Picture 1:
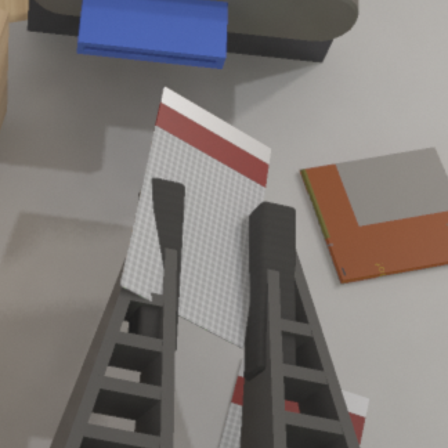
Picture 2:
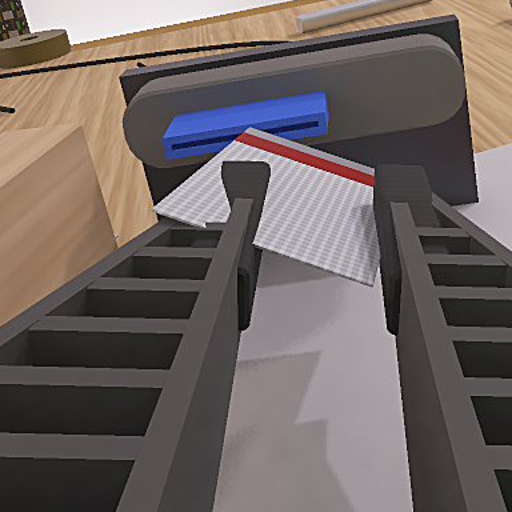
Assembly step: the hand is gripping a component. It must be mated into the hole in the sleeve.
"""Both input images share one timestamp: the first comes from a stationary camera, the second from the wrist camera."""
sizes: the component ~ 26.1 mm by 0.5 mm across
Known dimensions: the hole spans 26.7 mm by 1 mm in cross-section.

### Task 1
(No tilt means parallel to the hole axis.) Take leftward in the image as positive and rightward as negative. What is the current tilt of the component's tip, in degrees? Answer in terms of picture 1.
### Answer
-6°
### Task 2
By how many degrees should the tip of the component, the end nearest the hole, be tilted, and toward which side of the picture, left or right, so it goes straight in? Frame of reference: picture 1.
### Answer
6° to the left
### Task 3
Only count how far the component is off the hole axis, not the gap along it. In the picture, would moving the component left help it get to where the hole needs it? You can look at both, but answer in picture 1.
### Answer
Yes
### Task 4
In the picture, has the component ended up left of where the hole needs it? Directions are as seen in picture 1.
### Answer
No
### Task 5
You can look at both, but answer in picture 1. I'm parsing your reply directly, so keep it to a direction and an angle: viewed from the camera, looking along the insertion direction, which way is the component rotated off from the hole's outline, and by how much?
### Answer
clockwise 26°
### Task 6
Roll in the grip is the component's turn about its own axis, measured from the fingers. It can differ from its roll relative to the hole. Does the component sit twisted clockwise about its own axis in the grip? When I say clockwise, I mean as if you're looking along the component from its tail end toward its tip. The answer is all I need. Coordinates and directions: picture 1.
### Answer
Yes
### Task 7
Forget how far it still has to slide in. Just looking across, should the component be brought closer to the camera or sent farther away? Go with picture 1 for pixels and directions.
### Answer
closer
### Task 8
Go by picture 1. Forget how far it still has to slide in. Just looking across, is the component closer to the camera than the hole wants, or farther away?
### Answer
farther away
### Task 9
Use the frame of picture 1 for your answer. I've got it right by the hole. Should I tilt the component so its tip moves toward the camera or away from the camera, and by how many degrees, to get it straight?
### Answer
Tip toward the camera, 9°
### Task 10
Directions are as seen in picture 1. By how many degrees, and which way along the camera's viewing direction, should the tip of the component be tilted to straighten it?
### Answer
9° toward the camera
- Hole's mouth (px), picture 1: (150, 55)
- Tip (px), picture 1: (218, 118)
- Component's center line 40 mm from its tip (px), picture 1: (187, 288)
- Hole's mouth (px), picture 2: (244, 136)
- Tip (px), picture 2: (324, 153)
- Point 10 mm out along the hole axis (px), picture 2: (239, 155)
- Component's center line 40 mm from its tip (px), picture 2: (272, 230)
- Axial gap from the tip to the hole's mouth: 12.4 mm
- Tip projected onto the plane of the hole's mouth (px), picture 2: (324, 129)
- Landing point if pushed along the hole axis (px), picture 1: (220, 66)
